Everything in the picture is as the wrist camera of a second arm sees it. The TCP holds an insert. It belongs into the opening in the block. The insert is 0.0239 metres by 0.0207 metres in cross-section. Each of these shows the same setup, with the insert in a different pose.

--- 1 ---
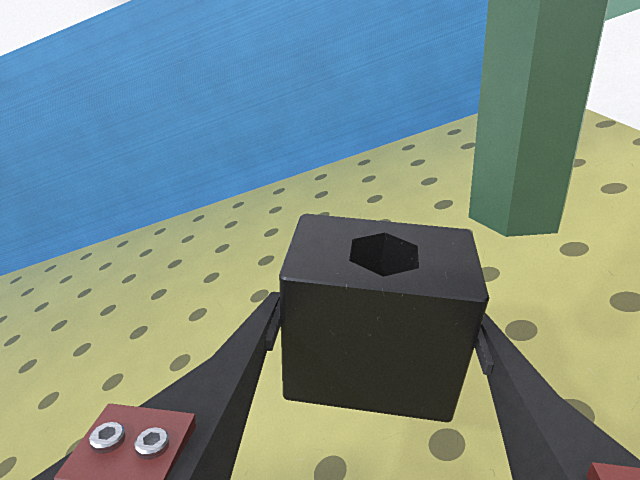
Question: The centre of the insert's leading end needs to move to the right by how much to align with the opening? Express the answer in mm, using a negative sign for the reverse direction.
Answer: -33

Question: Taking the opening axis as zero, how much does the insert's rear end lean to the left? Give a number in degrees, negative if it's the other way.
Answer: 6.9

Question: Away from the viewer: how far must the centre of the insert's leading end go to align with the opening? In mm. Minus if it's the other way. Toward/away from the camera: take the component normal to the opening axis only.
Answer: 5

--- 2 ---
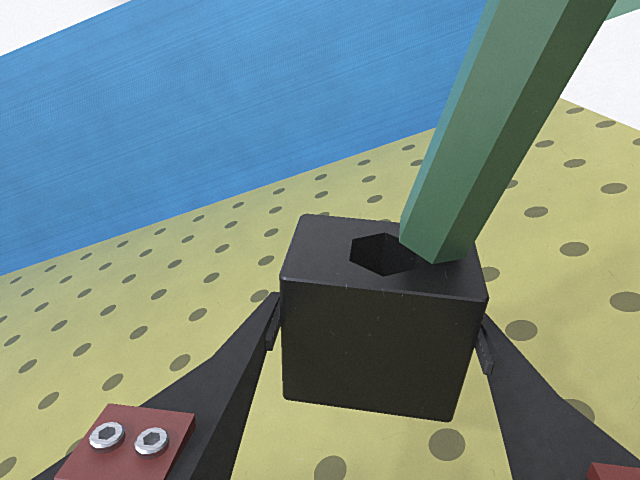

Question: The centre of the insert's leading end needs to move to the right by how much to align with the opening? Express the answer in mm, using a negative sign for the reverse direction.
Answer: -14

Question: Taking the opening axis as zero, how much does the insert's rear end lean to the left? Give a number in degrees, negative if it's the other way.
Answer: -10.9

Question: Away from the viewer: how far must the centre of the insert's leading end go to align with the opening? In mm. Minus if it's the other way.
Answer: -6

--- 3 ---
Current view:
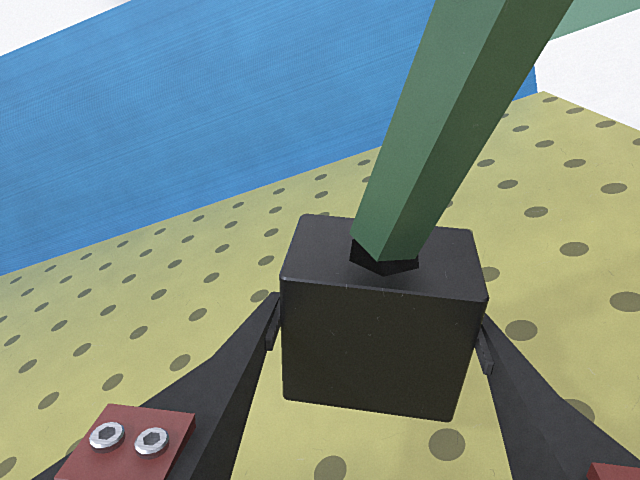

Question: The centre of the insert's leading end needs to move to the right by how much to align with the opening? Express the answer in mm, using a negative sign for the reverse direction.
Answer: 0

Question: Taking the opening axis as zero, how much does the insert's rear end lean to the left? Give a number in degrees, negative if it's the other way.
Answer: -11.9

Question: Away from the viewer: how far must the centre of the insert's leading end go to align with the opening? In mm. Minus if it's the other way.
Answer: 0

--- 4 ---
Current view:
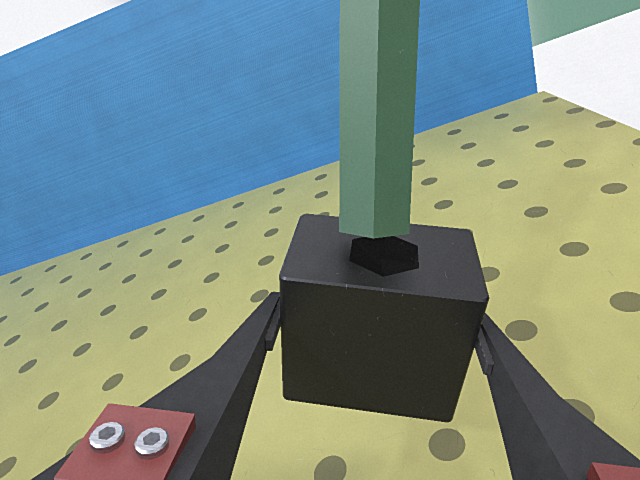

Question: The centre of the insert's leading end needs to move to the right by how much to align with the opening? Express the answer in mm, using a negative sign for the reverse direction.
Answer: 4

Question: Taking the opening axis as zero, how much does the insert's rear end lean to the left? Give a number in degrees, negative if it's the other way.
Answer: 4.9

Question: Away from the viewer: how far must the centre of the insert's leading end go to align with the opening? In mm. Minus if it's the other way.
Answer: -3

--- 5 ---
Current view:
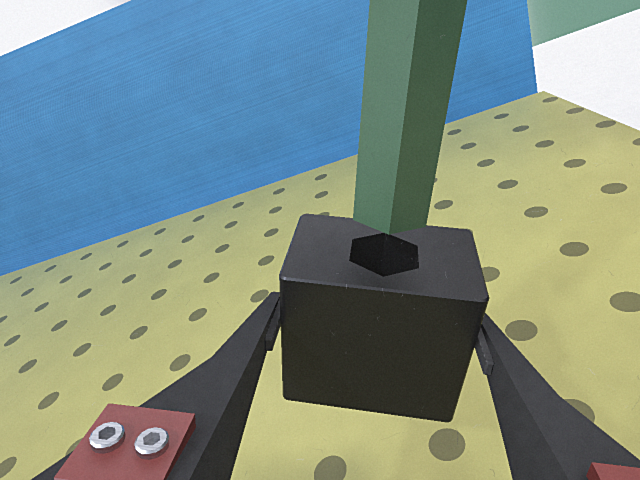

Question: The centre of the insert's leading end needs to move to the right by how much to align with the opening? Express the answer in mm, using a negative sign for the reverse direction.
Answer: 0

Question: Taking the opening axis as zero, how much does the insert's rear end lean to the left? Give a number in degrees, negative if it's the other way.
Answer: 0.0

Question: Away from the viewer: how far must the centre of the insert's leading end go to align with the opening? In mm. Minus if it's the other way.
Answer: 0

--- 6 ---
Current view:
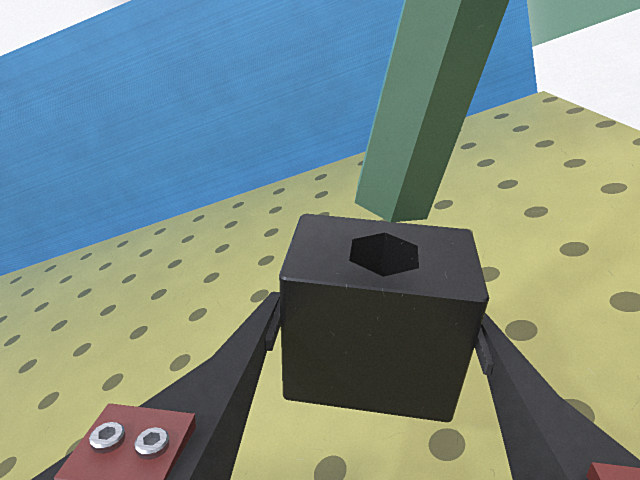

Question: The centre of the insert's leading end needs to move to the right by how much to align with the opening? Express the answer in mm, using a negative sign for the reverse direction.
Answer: 0

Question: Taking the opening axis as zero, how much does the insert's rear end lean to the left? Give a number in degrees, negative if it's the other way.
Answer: -8.7

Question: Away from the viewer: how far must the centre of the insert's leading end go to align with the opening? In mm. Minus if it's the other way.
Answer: 0

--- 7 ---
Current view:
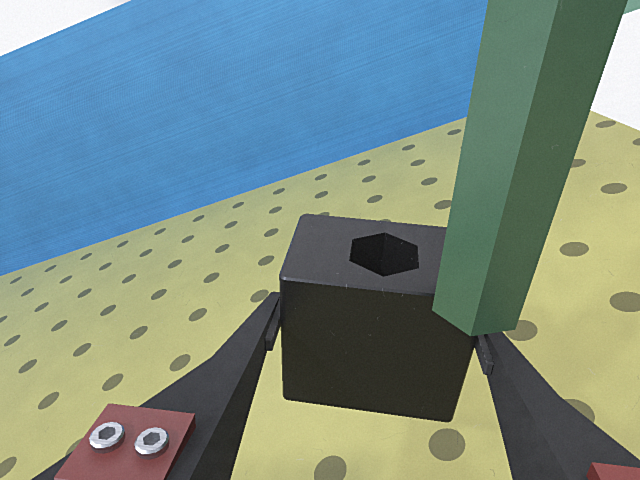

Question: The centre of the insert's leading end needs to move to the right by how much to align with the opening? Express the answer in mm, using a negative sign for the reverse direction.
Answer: -28

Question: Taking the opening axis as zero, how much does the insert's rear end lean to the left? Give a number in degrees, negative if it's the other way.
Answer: 1.5

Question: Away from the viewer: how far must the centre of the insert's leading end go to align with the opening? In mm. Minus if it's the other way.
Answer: 16

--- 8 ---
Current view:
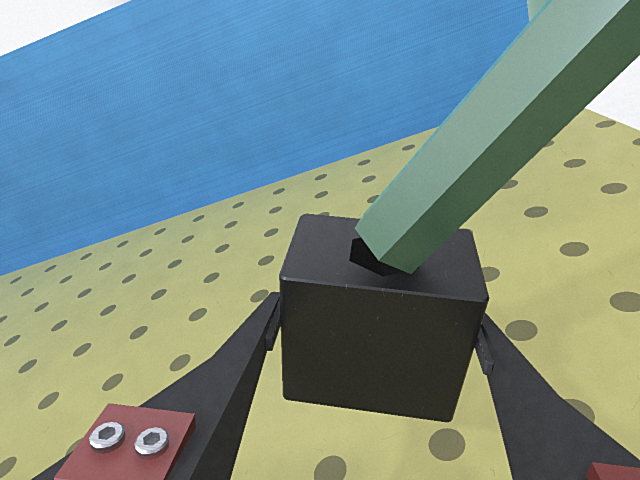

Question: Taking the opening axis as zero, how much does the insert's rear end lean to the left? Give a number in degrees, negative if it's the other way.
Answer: -31.8

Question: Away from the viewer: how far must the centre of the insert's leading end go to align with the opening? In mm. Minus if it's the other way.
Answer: 5
